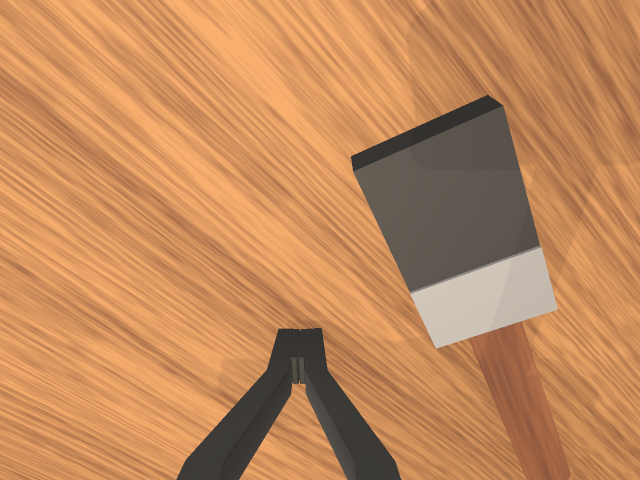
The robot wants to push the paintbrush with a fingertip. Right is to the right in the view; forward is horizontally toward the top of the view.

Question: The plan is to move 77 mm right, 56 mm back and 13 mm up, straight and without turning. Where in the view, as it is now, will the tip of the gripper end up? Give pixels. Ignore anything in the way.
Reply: [496, 470]

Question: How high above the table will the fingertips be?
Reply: 20 mm

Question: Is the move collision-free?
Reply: Yes

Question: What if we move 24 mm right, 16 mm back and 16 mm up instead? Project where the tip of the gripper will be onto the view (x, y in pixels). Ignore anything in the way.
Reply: [368, 408]
